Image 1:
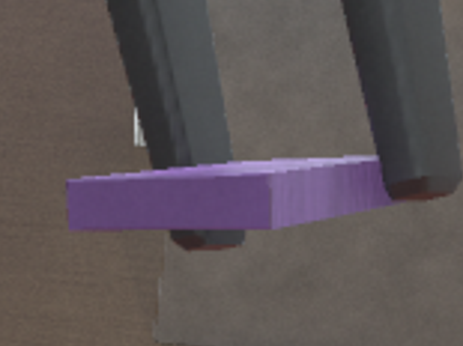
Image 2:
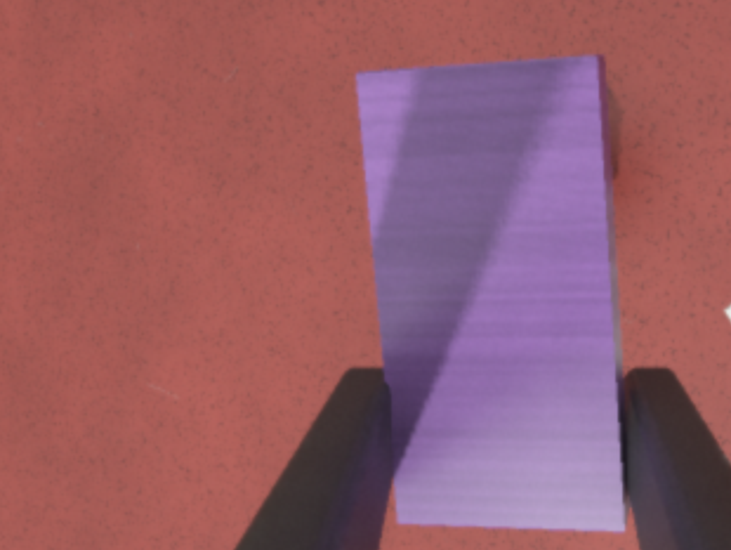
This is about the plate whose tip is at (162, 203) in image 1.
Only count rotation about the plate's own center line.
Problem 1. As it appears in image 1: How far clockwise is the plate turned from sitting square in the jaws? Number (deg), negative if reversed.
13
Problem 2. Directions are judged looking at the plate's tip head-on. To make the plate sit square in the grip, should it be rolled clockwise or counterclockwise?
Counterclockwise
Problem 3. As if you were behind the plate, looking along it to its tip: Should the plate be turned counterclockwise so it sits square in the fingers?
No
